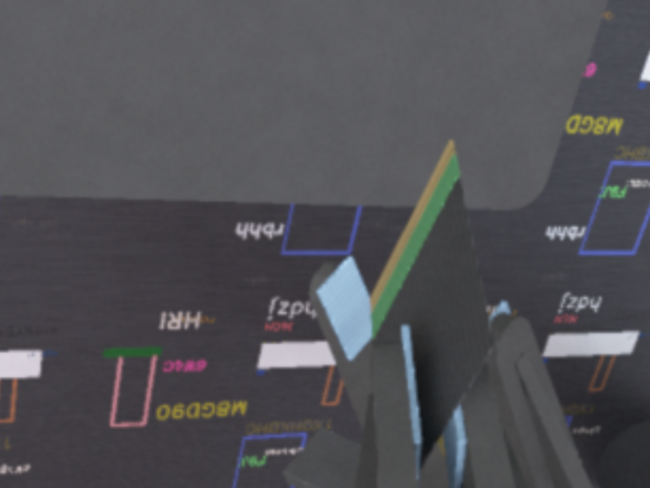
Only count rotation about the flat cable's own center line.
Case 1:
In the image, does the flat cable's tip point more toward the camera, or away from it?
Away
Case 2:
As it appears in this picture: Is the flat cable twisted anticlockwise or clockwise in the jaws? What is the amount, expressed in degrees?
Clockwise, 21°
